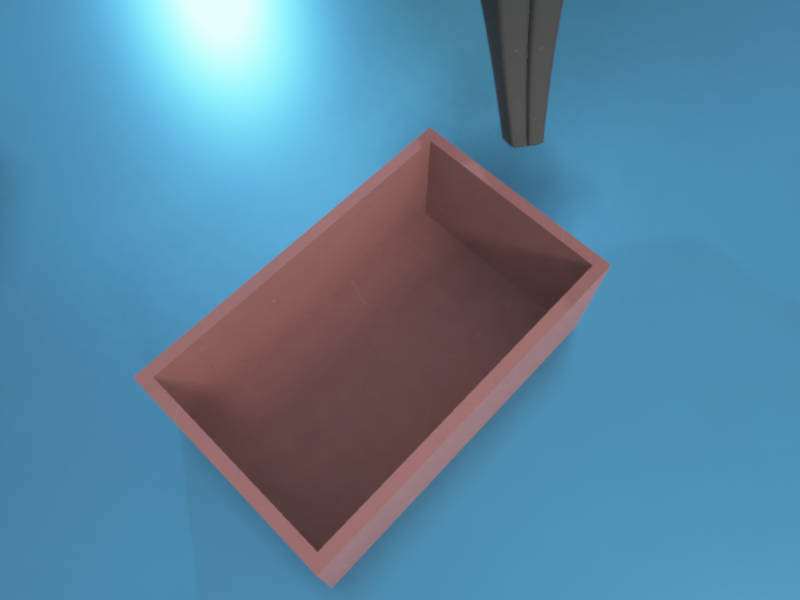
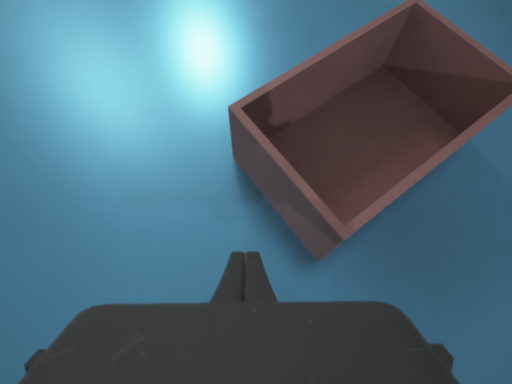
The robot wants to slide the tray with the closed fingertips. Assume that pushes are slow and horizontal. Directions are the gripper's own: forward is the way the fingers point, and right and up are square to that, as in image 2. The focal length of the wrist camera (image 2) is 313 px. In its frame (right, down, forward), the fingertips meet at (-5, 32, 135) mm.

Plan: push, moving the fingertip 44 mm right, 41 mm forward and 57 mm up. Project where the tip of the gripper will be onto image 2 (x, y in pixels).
(329, 127)

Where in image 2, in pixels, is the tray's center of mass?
(364, 131)

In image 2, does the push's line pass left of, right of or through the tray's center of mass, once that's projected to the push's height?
Left of it

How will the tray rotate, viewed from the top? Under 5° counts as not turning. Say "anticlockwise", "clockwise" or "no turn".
clockwise

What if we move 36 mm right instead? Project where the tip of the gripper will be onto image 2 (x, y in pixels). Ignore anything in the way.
(328, 264)

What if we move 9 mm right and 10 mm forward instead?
(264, 254)
